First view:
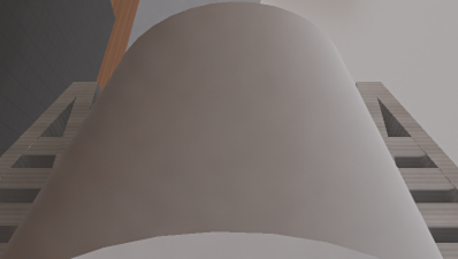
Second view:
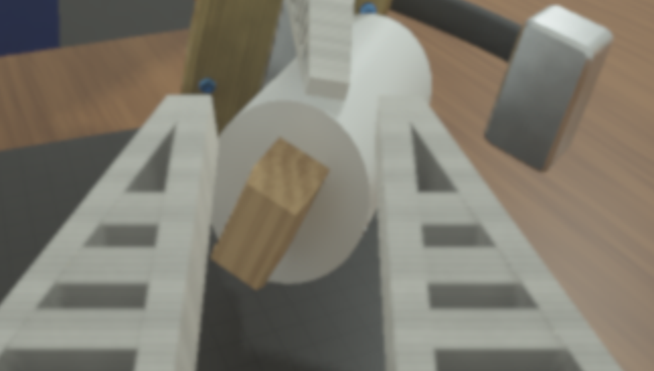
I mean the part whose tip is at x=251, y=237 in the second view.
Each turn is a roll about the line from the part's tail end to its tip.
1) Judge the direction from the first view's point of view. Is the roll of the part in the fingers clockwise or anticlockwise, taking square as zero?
Anticlockwise
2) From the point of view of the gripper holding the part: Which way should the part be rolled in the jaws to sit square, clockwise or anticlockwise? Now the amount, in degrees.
Clockwise, 9.7 deg
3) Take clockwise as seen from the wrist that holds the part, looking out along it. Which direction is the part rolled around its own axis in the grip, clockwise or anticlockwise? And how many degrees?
Anticlockwise, 9.7 deg
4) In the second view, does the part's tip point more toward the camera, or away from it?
Toward
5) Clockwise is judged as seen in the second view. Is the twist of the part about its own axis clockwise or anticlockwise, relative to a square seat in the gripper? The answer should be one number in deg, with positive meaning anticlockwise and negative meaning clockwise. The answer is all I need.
-9.7
